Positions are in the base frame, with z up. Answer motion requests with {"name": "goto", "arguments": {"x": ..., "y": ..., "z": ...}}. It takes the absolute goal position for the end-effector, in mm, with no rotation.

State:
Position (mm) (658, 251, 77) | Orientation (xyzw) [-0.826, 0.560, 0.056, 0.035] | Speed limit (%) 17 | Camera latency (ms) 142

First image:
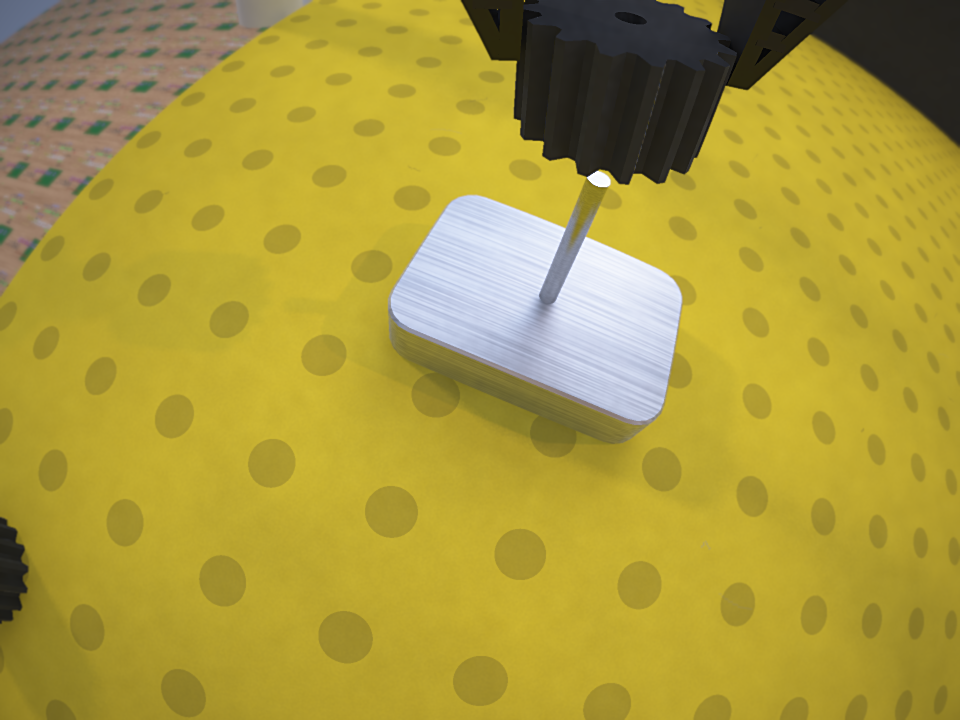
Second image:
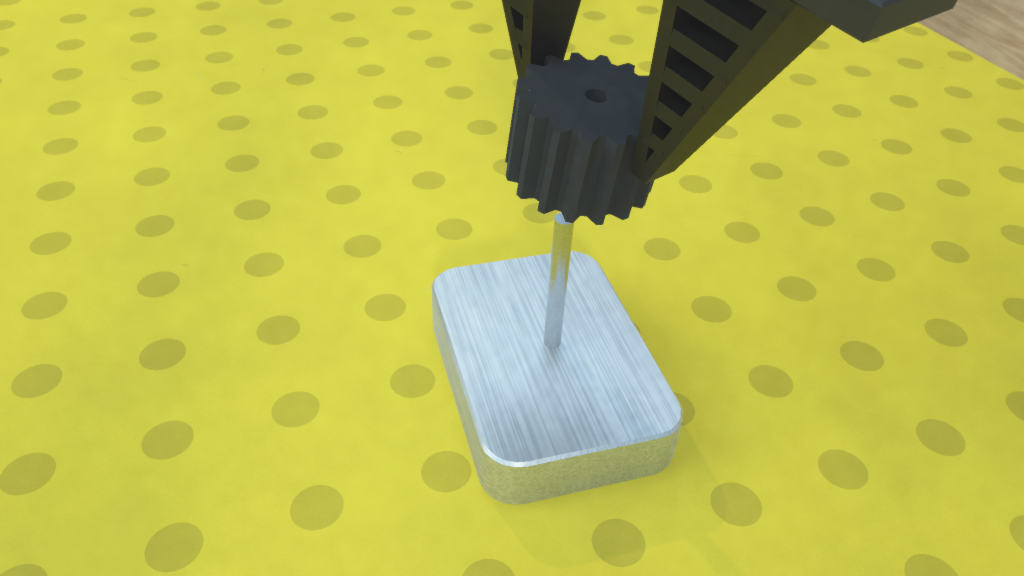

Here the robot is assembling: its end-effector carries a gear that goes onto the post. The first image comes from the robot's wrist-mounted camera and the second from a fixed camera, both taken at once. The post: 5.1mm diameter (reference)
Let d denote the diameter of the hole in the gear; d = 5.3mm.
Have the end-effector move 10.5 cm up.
{"name": "goto", "arguments": {"x": 658, "y": 251, "z": 182}}
